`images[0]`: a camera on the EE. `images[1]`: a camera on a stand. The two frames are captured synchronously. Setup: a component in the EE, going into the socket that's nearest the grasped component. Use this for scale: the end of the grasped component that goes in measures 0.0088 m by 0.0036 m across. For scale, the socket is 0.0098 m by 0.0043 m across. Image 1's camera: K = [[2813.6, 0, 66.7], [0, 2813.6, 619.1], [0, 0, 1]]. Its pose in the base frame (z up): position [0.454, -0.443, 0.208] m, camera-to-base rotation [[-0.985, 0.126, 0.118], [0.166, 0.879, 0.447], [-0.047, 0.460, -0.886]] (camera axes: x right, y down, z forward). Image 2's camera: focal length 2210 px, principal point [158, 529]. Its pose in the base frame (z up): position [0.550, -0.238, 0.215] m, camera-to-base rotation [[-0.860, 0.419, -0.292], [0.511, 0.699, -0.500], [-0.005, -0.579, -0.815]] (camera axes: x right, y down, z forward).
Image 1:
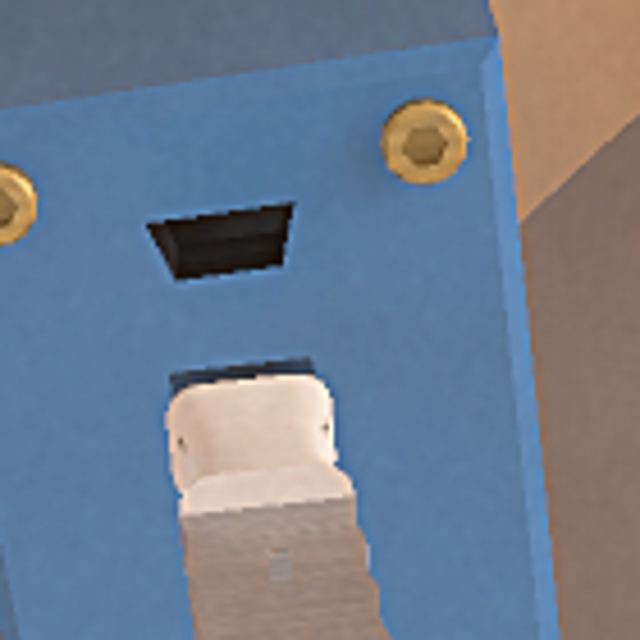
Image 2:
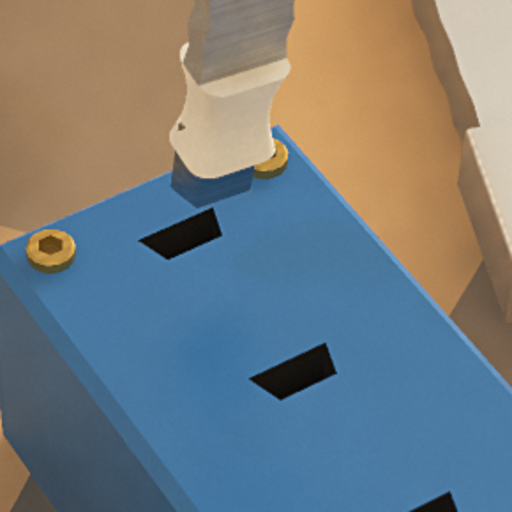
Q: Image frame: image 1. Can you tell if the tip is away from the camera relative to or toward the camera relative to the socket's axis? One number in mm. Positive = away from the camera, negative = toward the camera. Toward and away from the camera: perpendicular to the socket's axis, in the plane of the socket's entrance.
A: 5.3
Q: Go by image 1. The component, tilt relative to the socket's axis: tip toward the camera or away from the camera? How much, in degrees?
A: Toward, 3°
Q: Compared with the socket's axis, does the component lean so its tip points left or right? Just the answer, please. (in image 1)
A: Left
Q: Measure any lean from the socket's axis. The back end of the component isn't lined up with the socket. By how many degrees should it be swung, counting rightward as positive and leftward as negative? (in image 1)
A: -4°
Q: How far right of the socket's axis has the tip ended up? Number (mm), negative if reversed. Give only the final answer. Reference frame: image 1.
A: 1.0
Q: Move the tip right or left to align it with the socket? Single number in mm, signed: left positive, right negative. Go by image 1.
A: 1.0
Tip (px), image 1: [242, 389]
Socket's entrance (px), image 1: [224, 243]
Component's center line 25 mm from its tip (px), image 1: [280, 591]
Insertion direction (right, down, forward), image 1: [0.05, -0.46, 0.89]
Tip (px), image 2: [214, 188]
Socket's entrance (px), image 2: [185, 235]
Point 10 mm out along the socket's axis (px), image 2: [185, 171]
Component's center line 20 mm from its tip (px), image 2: [236, 47]
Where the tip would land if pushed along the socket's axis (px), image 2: [213, 265]
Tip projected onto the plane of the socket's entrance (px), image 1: [240, 319]
